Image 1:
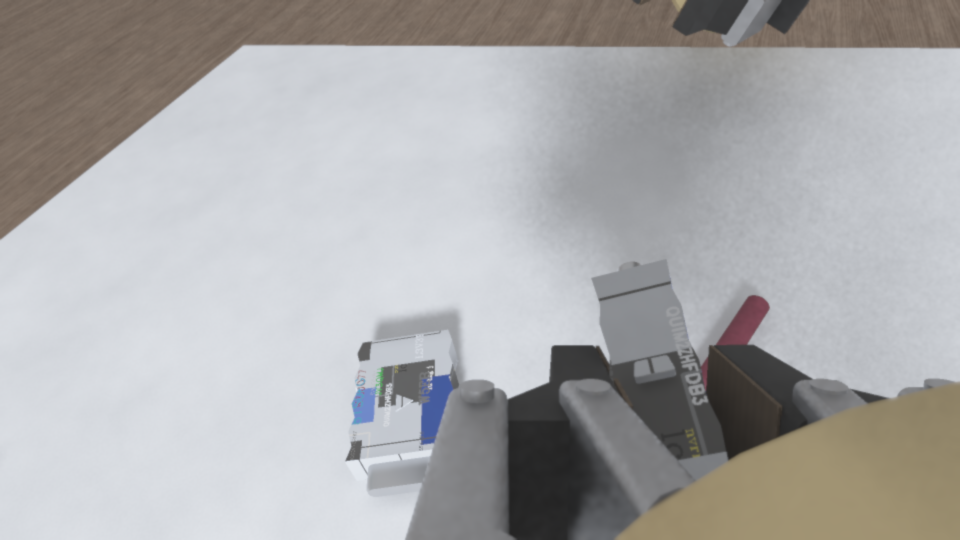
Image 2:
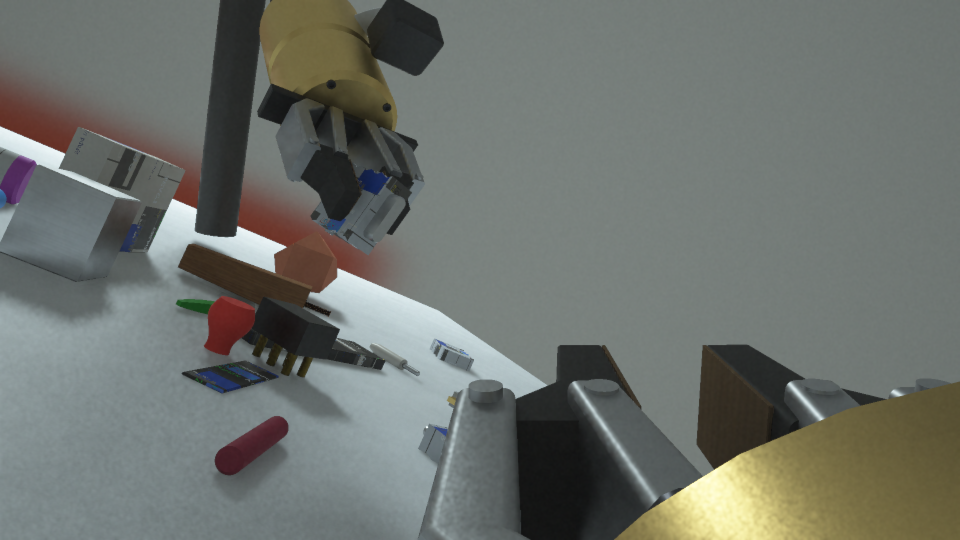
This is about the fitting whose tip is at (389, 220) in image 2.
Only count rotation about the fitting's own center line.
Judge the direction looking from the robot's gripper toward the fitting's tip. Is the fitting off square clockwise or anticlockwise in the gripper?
Anticlockwise

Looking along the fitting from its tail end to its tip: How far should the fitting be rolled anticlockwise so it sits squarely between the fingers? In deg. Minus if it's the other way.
-19

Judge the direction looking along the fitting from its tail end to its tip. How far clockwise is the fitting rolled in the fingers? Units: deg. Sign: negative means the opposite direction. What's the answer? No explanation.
-19
